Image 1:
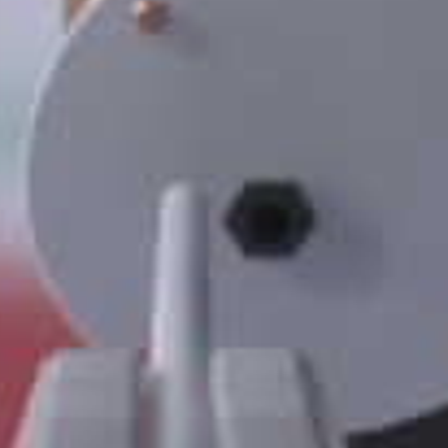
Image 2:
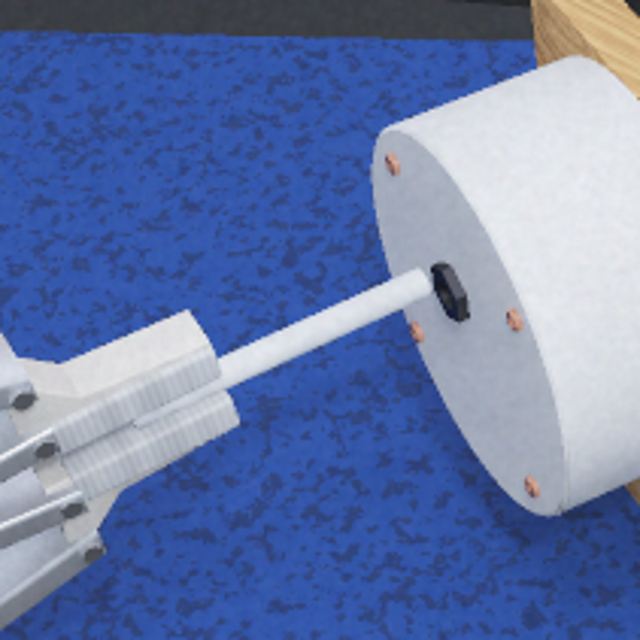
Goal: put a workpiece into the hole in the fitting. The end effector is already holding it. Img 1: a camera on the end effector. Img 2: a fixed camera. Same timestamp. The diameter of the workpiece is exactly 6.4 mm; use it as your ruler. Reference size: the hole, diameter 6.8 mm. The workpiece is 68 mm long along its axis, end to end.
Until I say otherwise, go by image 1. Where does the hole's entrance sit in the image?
(270, 223)
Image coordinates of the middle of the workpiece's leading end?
(184, 203)
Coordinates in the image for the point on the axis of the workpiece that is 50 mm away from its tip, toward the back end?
(179, 398)
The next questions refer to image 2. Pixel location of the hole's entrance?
(444, 294)
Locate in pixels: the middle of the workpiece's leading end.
(424, 281)
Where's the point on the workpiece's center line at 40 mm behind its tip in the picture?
(254, 359)
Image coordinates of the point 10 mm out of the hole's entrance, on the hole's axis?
(403, 311)
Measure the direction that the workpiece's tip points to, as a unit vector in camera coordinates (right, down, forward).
[0.85, -0.44, 0.29]
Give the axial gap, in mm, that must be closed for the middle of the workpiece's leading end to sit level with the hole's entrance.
7 mm
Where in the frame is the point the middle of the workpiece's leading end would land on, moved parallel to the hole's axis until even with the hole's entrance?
(452, 269)
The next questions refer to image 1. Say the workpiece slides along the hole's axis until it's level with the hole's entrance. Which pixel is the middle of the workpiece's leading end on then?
(187, 185)
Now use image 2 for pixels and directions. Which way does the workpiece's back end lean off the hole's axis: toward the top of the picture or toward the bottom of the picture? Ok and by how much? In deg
down, 2 degrees
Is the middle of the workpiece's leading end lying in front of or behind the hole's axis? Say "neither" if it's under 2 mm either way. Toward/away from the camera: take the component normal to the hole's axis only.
in front
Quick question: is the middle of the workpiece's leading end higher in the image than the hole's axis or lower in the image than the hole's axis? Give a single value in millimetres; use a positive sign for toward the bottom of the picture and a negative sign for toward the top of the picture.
-4
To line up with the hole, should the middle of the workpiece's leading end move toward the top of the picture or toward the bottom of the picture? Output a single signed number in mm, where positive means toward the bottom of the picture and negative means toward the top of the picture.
4
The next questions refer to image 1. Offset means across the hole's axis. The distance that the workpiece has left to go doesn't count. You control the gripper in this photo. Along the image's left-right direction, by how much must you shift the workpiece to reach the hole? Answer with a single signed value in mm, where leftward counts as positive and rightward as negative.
-12 mm
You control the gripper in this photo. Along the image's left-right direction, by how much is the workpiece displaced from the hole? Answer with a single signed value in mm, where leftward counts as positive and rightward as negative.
+12 mm
